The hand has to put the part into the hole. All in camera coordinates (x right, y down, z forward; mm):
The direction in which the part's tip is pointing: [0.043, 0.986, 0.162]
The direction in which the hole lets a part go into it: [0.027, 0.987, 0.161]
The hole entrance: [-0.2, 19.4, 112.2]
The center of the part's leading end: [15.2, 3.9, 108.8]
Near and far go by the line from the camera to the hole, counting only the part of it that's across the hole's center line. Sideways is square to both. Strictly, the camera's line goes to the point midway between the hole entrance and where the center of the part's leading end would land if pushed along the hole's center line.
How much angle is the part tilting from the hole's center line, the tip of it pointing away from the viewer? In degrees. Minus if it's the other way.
0

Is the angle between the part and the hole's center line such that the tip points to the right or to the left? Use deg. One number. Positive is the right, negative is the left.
1

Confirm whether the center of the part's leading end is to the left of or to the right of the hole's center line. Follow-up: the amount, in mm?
Right, 15.9 mm
